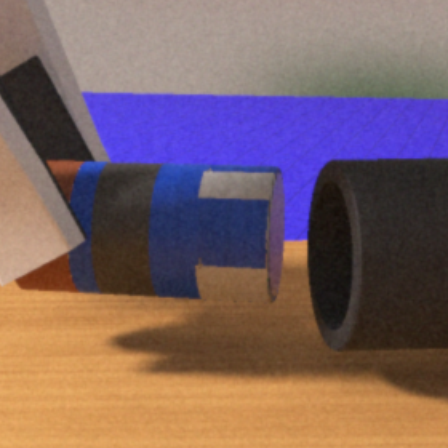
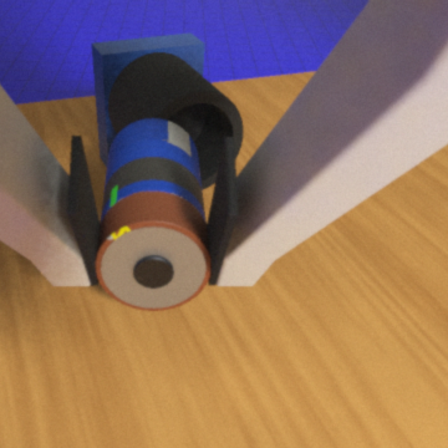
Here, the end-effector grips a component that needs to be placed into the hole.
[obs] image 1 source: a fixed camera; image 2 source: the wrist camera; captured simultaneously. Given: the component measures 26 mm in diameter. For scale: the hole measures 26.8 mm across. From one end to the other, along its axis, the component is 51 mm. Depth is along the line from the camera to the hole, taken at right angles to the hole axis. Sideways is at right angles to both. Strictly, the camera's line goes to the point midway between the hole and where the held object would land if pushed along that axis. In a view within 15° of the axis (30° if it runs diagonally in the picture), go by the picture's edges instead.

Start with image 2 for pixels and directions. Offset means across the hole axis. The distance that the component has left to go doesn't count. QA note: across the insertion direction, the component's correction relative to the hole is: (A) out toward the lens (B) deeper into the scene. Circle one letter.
B
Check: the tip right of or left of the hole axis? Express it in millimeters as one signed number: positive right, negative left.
-12.0
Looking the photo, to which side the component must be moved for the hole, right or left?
Right
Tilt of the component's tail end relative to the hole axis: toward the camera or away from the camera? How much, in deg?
Toward, 12°
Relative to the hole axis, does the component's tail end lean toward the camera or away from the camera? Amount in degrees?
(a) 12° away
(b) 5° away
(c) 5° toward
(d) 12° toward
d
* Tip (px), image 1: (277, 234)
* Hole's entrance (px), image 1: (331, 255)
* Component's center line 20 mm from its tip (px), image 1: (173, 230)
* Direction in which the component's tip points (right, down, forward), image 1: [0.96, 0.04, -0.27]
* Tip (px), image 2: (153, 160)
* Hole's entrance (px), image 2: (194, 146)
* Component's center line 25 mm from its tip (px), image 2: (153, 208)
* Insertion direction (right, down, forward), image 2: [-0.38, -0.63, 0.68]
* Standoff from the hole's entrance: 6.0 mm
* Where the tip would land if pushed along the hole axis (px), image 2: (146, 151)
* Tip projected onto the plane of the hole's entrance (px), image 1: (308, 234)
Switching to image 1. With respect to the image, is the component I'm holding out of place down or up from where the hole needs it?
up
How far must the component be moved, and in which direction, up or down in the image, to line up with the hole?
4.0 mm down
